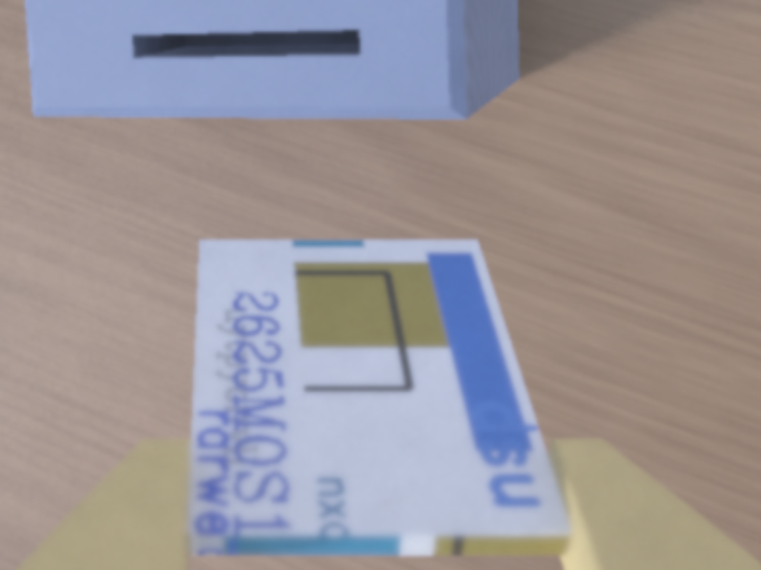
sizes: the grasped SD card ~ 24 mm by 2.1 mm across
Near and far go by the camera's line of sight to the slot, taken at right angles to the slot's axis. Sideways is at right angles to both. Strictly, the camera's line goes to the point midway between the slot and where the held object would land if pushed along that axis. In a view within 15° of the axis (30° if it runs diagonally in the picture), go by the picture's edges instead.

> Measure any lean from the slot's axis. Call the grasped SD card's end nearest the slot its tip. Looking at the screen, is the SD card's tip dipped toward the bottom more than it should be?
No

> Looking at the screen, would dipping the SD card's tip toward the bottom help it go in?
Yes

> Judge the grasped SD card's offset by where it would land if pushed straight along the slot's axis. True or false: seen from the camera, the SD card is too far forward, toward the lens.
True

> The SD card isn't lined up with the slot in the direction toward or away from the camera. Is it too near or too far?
Too near

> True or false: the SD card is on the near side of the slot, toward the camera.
True

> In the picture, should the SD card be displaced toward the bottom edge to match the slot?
No

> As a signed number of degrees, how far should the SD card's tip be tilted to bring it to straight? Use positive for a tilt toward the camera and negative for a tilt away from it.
+10.2°

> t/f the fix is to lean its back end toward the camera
false

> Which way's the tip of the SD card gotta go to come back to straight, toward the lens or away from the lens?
Toward

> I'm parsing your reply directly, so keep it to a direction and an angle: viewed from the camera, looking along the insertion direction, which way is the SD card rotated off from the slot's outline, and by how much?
clockwise 7.2°

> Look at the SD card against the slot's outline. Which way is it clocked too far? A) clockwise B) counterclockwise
A

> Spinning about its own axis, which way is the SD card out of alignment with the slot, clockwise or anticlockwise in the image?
It's out clockwise.
